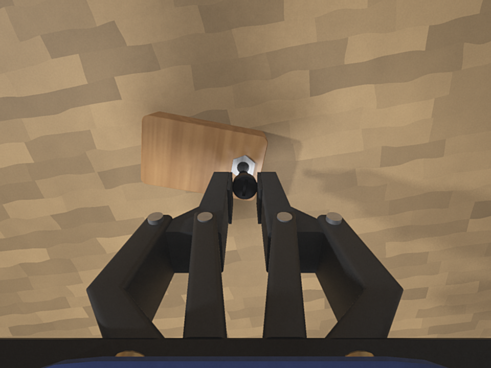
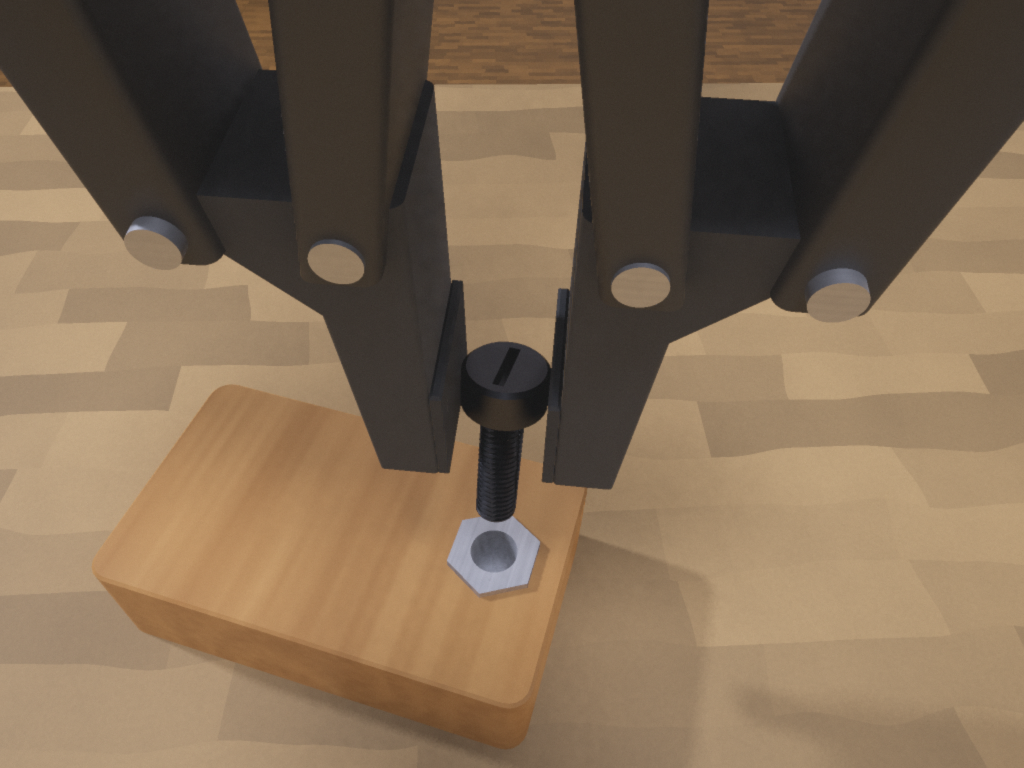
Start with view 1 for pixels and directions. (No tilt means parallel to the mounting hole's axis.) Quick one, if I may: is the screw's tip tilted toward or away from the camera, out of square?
Away
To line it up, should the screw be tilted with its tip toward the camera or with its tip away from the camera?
Tilt it 9° with its tip toward the camera.
